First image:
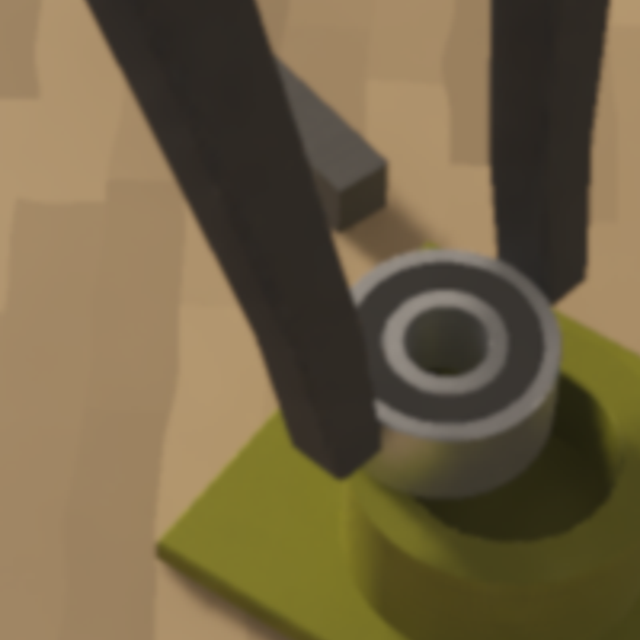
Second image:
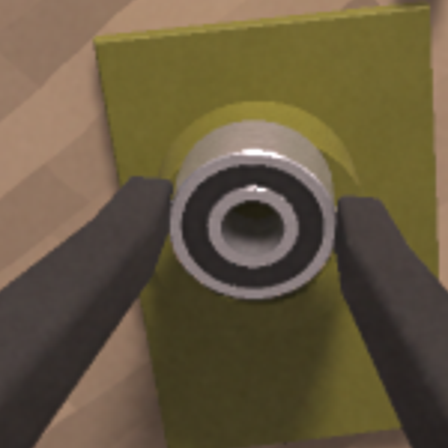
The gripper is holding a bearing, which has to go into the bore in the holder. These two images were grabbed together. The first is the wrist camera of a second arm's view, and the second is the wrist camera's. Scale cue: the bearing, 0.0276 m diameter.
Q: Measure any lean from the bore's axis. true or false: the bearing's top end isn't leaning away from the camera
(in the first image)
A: true
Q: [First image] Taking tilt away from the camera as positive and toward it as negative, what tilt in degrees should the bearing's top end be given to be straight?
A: +4°
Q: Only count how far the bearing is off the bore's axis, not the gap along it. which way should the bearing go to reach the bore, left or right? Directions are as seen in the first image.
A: right
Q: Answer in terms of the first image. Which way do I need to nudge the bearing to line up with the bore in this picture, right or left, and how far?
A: Right, 8.8 mm
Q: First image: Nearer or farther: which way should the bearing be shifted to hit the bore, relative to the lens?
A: Nearer
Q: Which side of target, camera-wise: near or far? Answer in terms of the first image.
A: Far.
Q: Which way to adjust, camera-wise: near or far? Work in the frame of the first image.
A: Near.
